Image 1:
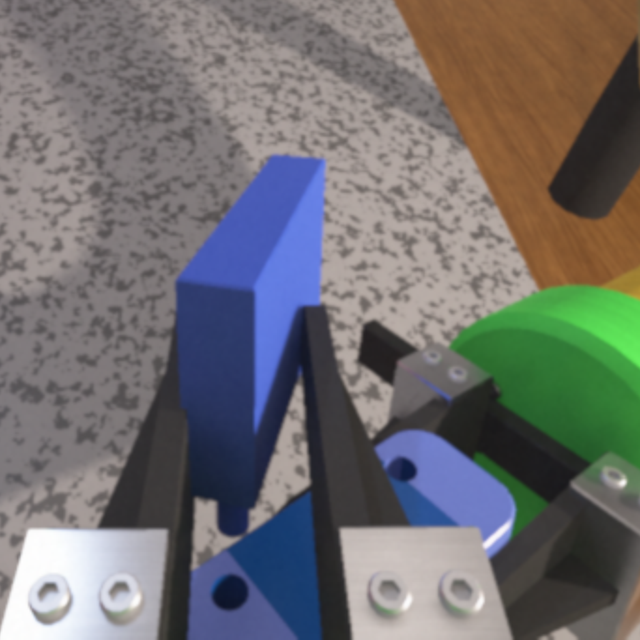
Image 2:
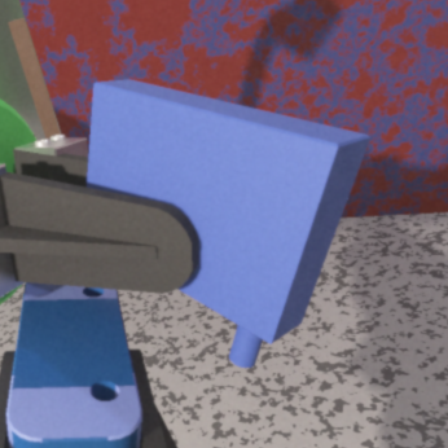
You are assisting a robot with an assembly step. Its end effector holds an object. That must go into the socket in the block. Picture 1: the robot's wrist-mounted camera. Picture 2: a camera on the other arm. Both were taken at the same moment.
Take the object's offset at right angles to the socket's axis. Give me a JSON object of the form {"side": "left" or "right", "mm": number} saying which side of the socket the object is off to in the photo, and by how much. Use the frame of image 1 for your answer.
{"side": "left", "mm": 12.3}
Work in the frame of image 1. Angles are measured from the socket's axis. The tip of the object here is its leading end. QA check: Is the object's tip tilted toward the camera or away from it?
The tip is tilted 4.7° toward the camera.
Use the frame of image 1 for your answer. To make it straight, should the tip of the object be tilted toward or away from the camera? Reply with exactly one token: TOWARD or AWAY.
AWAY
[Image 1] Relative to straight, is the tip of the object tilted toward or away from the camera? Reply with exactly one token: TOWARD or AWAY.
TOWARD
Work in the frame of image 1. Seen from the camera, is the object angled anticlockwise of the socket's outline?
Yes
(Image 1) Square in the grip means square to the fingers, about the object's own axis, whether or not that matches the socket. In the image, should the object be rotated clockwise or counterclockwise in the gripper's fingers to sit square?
counterclockwise
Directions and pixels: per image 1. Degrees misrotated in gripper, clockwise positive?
+15.5°
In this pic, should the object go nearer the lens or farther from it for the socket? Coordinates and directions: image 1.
Nearer
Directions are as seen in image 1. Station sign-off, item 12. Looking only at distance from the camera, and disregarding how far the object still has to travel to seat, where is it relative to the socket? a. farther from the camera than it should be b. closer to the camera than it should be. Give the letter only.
a
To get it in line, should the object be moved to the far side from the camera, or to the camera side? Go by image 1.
To the camera side, 13.9 mm.
